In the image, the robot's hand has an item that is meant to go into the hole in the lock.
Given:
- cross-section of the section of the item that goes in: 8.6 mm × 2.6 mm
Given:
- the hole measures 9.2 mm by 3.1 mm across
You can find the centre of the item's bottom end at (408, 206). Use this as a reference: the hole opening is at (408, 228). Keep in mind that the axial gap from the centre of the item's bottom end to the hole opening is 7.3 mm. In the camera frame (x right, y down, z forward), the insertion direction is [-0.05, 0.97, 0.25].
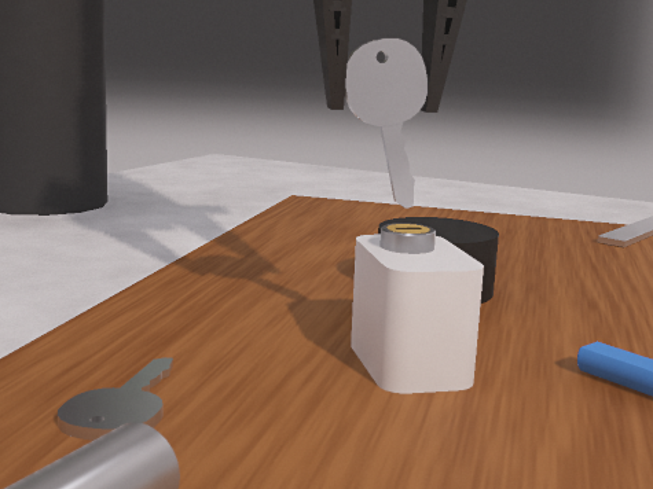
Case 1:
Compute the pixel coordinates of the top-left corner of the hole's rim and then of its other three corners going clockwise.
(394, 227), (419, 227), (422, 229), (396, 229)
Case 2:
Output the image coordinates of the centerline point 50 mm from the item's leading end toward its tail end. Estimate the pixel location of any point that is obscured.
(381, 59)
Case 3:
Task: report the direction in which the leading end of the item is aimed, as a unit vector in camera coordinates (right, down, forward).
[0.19, 0.94, 0.27]
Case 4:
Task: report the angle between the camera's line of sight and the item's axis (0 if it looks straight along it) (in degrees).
77 degrees
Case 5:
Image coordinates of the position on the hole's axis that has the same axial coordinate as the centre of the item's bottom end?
(409, 207)
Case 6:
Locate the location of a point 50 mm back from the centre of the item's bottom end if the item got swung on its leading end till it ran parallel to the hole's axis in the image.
(418, 56)
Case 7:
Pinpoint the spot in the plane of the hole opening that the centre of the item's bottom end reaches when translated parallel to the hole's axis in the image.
(407, 227)
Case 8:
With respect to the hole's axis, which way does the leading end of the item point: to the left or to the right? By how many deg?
Right, 14 degrees
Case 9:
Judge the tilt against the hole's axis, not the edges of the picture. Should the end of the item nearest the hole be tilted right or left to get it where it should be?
left
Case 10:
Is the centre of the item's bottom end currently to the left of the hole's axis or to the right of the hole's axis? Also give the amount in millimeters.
Left, 0.4 mm
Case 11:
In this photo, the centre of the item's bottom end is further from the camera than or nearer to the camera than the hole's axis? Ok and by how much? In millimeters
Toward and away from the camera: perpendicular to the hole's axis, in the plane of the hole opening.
Unclear from this view: somewhere between 0.0 mm and 9.0 mm further. I'd look again from closer, or from another side.
